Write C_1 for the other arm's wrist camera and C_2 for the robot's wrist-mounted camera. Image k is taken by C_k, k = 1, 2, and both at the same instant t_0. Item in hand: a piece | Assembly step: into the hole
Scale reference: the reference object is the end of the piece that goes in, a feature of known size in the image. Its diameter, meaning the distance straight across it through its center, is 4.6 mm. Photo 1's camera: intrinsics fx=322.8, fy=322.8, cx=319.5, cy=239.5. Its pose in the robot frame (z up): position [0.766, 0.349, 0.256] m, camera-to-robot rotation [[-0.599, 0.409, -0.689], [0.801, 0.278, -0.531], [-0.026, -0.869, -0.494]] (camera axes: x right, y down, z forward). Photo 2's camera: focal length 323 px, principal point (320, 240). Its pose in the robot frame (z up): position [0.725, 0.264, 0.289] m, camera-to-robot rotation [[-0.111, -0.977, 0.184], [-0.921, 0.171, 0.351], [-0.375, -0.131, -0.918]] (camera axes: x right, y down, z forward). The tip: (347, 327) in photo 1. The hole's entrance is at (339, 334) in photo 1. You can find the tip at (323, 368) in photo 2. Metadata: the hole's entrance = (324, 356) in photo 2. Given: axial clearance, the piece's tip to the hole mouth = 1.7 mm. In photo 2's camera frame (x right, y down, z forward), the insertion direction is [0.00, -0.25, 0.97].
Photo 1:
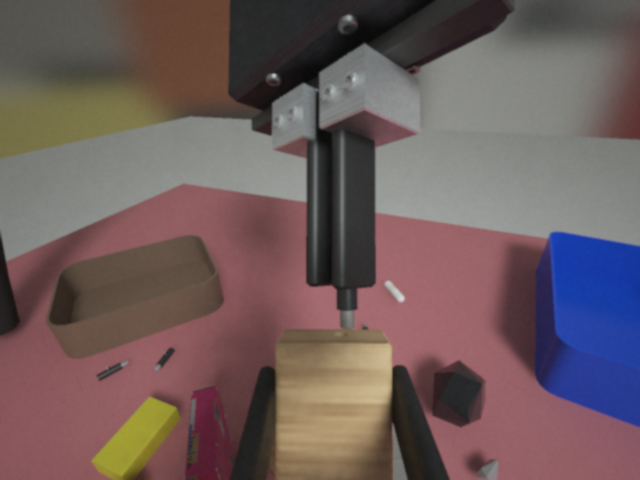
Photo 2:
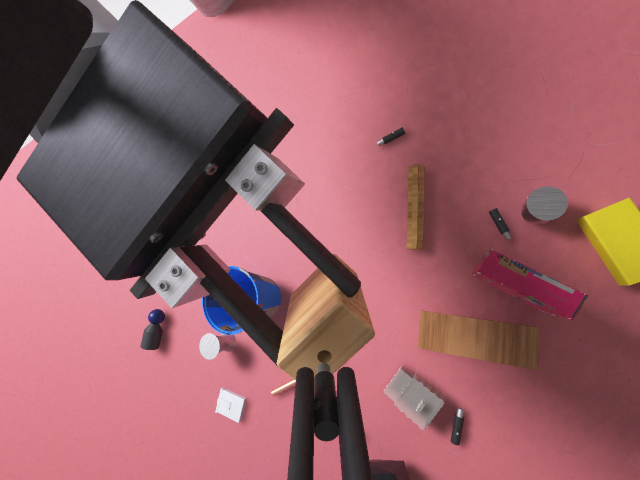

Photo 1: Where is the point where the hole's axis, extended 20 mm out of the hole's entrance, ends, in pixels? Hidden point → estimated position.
(338, 269)
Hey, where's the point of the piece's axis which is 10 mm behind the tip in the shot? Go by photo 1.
(346, 295)
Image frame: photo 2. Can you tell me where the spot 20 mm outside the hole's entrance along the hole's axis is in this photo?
(325, 399)
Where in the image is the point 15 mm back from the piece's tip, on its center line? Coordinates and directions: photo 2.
(325, 400)
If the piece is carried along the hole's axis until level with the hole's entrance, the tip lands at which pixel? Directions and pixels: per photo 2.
(323, 365)
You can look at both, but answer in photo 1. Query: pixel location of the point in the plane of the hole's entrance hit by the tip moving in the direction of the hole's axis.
(347, 332)
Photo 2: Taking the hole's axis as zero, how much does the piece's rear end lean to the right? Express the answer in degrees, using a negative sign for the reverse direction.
+1.1
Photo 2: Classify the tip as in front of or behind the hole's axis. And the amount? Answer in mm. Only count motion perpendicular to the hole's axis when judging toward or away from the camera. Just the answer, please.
3.4 mm behind
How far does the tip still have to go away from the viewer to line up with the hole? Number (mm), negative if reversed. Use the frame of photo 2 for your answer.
-3.4
